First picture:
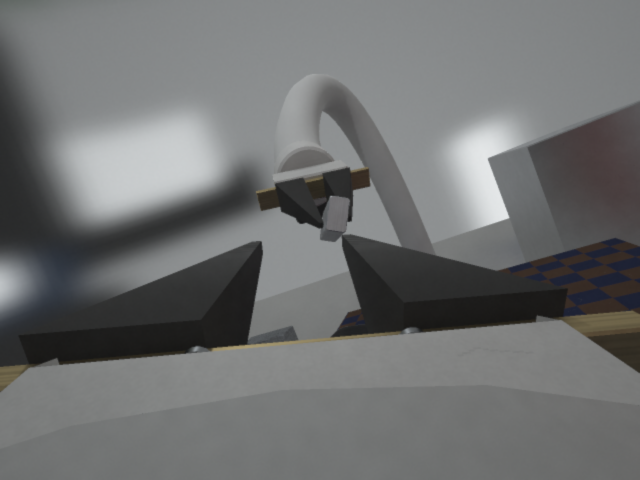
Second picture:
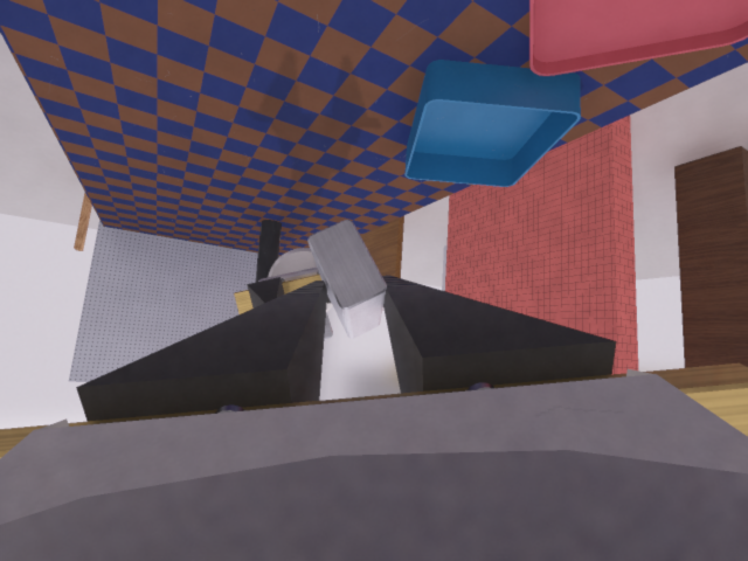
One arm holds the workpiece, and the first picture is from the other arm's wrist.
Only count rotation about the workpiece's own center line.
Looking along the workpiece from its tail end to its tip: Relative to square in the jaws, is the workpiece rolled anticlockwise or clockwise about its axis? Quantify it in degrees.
21.9° anticlockwise
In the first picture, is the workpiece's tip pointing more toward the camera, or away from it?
Toward
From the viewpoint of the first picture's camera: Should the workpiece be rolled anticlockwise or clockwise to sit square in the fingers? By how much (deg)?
21.9° anticlockwise
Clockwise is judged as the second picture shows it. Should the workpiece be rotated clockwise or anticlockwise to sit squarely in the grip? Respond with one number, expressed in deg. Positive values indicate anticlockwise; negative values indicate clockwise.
-21.9
